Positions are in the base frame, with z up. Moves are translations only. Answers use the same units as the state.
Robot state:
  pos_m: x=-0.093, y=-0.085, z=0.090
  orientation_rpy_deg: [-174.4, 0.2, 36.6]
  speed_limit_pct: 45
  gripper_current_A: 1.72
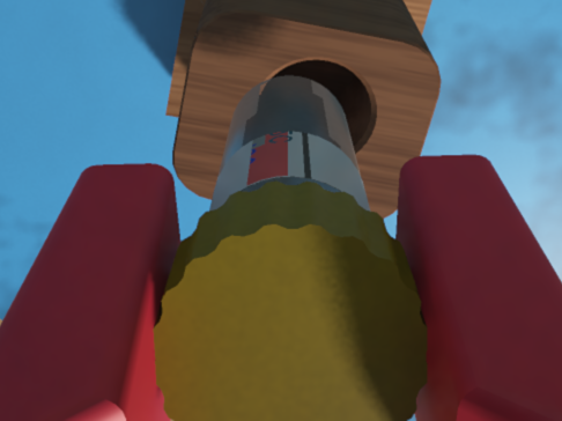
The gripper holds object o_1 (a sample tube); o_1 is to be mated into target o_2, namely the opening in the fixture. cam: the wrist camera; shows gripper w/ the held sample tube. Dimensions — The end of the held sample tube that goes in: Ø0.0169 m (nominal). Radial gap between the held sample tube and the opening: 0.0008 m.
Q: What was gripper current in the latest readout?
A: 1.72 A
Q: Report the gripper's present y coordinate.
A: -0.085
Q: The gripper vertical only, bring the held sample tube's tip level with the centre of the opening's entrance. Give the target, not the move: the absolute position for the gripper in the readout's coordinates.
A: x=-0.093, y=-0.085, z=0.080
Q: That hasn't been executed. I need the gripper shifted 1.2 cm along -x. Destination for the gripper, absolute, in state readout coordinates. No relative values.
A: x=-0.105, y=-0.085, z=0.090
